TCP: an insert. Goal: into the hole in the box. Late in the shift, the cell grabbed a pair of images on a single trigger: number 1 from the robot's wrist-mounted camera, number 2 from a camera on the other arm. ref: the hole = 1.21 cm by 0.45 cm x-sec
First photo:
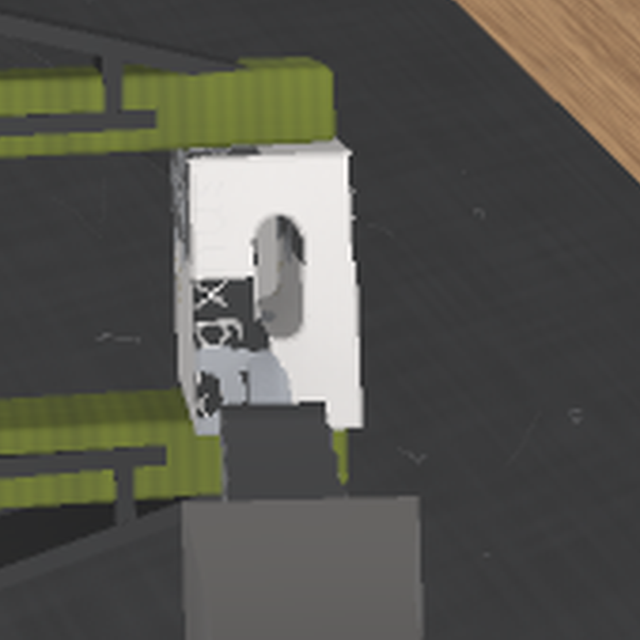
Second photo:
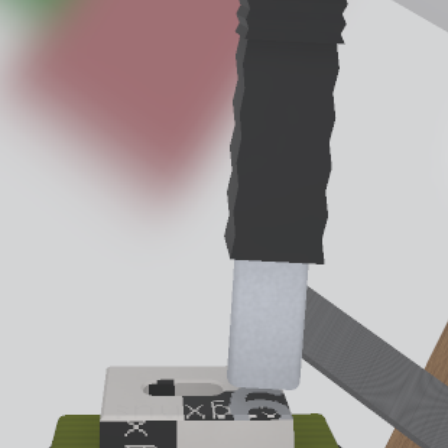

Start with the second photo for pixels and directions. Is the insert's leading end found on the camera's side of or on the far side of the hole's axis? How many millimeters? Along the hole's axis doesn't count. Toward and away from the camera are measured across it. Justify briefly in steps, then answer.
The second photo: tip at [262, 383], hole at [183, 387]
The first photo: tip at [265, 404], hole at [280, 278]
Let g be the gap along the axis, d the offset away from the second photo's camera, and s the offset to the right in the second photo
s ≈ 12.0 mm
In the second photo it looks 0.7 mm out along the axis: 0.9 g + 0.43 d - 0.02 s = 0.7
In the first photo it looks -7.9 mm across the axis (right is positive): 0.81 d - 0.59 s = -7.9
Solving: g = 1.5 mm, d = -1.0 mm
Answer: 1.0 mm to the camera's side
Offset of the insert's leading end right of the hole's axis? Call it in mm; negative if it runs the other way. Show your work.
Tip at [262, 383], hole at [183, 387]
Gap along the axis ≈ 1.6 mm
Pushed straight in, it lands at [263, 393]
Its miss has a component of 80.0 px right
Scale that way ≈ 6.69 px/mm
Offset = 80.0 / 6.69 = 12.0 mm
Answer: +12.0
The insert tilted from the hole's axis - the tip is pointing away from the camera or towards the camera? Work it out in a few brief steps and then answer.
If it were straight, the insert would be seen about 65° from end-on
It's seen about 61° from end-on
Its back end leans 65 - 61 = 4° towards the camera, so its tip points away from the camera
Answer: Away
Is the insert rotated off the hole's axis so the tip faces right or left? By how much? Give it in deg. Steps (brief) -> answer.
Tip at [262, 383]
50 mm back along its center line: [286, 49]
If it were straight, that would be at [260, 47]
The difference has a component of 23.6 px right
At about 6.96 px/mm, that's 23.6 / 6.96 = 3.4 mm
Its back end leans asin(3.4 / 50) = 4° that way, so its tip points left
Answer: 4° left
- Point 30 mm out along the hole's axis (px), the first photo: [323, 346]
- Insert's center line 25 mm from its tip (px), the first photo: [277, 496]
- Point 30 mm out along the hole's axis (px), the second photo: [181, 190]
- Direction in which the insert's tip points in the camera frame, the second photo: [-0.05, 0.99, 0.09]
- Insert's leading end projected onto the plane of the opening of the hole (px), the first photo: [263, 400]
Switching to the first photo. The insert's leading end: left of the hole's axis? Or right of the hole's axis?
Left
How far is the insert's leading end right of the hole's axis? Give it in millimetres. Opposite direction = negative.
-1.7
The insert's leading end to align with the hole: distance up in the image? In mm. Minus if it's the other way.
+11.9
